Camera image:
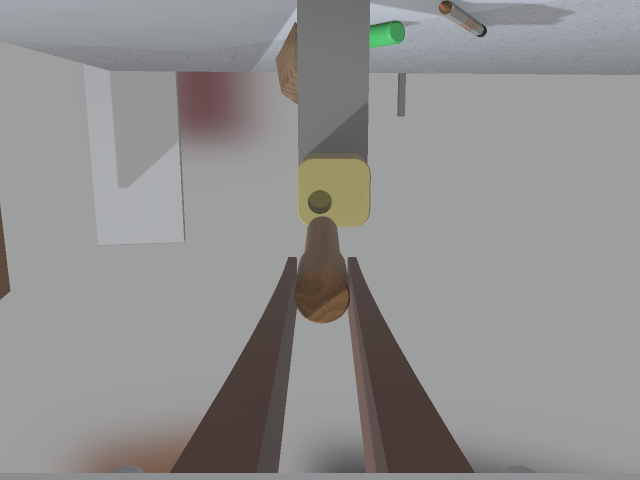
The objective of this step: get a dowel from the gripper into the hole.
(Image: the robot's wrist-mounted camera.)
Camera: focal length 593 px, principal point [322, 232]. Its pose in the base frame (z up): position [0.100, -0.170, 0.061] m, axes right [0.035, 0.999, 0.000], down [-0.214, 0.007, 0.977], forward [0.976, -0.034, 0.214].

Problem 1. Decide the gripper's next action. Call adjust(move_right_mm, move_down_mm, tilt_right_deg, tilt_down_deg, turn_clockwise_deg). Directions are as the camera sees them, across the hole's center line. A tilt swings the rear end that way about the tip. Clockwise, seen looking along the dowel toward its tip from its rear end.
adjust(-1.2, 0.0, 0, 0, 0)
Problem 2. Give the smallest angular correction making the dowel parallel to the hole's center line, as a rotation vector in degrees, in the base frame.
[0, 0, 0]
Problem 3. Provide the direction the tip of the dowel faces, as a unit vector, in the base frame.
[1.00, -0.03, 0.00]
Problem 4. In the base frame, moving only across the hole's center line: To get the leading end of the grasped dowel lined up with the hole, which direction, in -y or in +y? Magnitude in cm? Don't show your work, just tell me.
-y, 0.1 cm
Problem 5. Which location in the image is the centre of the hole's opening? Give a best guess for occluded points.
[319, 202]
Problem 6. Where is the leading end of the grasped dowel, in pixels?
[322, 231]
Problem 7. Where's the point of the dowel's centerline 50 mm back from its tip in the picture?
[322, 264]
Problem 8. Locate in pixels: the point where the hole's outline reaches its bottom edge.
[319, 213]
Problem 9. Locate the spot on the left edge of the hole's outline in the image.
[307, 202]
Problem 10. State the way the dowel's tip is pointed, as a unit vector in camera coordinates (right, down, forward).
[0.00, -0.21, 0.98]
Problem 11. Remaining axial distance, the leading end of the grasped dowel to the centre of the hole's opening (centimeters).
Hard to tell when looking along the axis: about 6.1 to 9.3 cm. A side view would settle it.
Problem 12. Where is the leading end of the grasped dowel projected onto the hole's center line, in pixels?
[319, 231]
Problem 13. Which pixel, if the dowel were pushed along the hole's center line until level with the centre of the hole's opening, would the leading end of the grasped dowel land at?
[322, 202]
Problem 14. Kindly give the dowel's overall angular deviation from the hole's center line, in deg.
0°
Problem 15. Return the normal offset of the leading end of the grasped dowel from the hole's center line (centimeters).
0.1 cm
